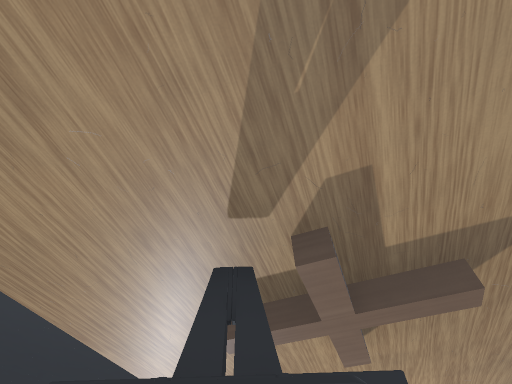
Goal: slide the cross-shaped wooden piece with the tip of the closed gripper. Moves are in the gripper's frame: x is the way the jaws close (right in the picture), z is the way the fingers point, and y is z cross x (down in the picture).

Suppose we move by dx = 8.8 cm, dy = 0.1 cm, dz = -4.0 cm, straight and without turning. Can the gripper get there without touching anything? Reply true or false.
true
